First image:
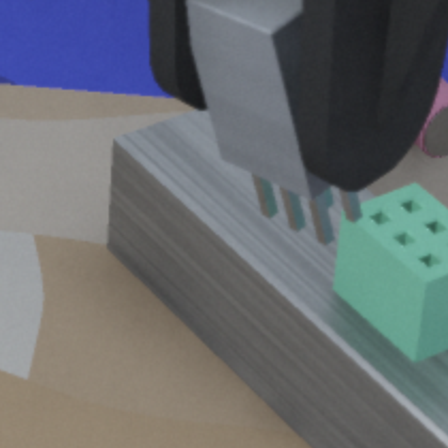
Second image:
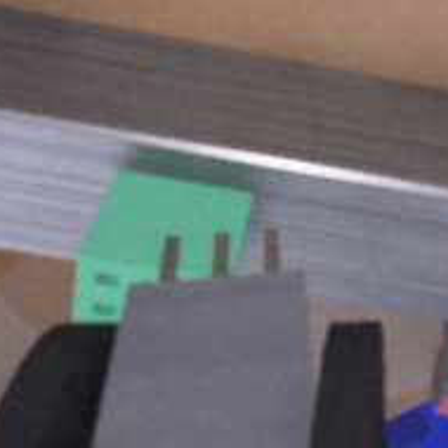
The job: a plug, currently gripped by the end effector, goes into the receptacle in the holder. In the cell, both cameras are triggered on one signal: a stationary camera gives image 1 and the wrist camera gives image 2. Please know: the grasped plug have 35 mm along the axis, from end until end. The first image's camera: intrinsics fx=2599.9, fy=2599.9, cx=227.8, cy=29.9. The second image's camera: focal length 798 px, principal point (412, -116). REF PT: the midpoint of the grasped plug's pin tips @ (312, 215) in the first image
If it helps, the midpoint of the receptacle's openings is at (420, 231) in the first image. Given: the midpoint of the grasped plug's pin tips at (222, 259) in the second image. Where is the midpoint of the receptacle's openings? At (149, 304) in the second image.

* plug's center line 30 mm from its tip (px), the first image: (264, 20)
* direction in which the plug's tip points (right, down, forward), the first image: [0.21, 0.82, 0.54]
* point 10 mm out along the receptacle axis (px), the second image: (120, 391)
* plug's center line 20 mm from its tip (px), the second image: (212, 421)
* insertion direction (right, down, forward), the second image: [0.01, -0.42, 0.91]
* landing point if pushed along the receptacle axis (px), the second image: (226, 242)
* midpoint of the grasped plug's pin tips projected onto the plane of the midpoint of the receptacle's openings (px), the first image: (310, 229)

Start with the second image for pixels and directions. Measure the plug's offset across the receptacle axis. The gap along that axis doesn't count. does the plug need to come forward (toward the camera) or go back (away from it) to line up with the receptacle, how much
back, 12.6 mm

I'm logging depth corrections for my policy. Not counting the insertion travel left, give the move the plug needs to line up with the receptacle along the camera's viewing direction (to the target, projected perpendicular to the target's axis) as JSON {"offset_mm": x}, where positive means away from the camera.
{"offset_mm": 12.6}

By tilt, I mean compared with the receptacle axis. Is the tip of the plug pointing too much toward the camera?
No

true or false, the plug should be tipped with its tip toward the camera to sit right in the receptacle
true

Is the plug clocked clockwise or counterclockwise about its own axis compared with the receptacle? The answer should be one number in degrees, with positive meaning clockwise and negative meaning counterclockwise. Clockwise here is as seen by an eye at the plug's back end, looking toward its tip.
-8

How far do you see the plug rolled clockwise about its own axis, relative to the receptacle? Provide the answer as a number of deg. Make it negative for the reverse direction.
-8

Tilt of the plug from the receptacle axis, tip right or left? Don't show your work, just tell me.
left

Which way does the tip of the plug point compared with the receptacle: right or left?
Left

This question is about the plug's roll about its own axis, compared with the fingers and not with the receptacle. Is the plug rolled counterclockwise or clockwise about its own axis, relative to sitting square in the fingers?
clockwise

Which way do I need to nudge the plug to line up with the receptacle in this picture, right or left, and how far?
Left, 6.2 mm

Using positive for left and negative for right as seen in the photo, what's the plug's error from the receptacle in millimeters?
-6.2 mm
